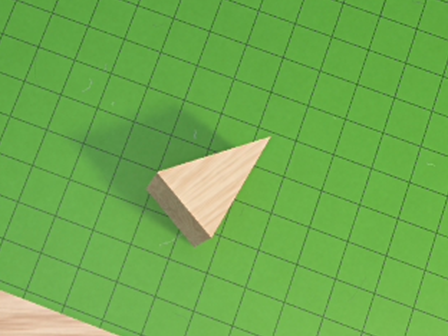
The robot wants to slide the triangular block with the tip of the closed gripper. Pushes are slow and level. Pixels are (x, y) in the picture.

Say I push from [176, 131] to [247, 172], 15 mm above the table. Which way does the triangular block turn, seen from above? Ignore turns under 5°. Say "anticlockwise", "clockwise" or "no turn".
clockwise
